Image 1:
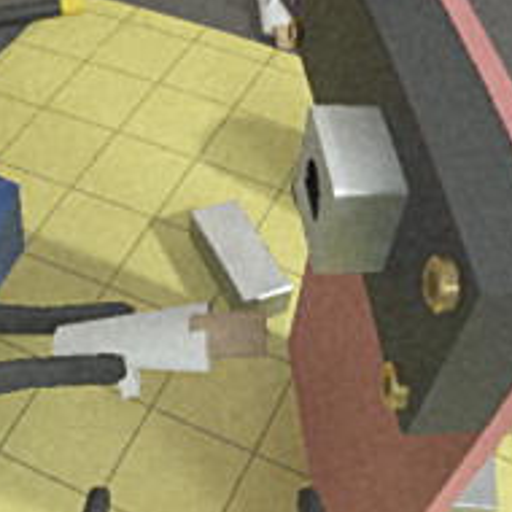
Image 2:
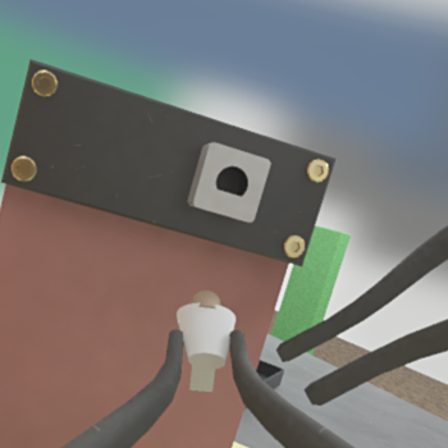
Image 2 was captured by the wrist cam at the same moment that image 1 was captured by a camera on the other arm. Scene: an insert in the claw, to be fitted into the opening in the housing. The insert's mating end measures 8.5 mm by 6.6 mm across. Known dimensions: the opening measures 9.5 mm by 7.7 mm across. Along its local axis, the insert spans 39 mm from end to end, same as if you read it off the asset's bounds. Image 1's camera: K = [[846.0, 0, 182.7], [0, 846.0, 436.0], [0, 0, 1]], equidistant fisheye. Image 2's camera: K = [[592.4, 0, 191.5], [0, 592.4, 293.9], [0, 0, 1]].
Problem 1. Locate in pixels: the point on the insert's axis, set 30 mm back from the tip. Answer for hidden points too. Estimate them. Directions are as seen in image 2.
[206, 345]
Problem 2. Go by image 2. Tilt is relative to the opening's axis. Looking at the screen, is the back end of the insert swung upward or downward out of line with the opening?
downward
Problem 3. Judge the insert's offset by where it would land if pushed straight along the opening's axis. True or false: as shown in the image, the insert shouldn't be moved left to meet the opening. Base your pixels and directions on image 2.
True
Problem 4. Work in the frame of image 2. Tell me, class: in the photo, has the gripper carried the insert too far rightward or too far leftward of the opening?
It has carried it too far leftward.
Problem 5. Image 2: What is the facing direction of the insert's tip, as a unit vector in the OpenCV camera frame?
[0.01, -0.32, 0.95]
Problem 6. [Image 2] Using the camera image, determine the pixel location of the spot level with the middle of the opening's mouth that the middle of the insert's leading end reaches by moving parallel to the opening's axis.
[203, 301]
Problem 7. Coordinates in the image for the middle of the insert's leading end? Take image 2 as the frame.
[205, 303]
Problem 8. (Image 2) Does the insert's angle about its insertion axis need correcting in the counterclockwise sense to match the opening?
No.
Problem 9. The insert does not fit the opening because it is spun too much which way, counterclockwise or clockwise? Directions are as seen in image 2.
counterclockwise
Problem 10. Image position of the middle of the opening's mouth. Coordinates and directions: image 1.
[312, 190]
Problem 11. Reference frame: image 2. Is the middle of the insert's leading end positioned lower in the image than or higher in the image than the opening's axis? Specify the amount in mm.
Lower, 34.0 mm
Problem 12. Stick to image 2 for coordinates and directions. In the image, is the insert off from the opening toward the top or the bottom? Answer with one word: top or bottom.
bottom
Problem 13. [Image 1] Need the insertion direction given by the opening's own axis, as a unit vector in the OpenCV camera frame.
[1.00, -0.07, 0.06]
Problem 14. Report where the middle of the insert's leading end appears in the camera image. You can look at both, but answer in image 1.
[266, 333]
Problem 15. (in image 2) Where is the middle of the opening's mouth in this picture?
[232, 183]
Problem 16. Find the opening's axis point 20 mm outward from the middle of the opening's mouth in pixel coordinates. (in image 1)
[175, 194]
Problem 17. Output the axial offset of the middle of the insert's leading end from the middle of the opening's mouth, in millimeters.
3.3 mm
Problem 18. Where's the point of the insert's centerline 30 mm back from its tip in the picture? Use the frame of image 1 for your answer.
[102, 341]
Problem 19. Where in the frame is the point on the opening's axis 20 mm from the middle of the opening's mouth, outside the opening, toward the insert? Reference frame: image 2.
[250, 183]
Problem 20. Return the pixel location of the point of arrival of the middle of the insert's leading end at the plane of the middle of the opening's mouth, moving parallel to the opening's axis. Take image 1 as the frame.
[284, 332]
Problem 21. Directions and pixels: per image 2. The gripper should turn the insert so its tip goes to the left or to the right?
So the tip goes to the left.
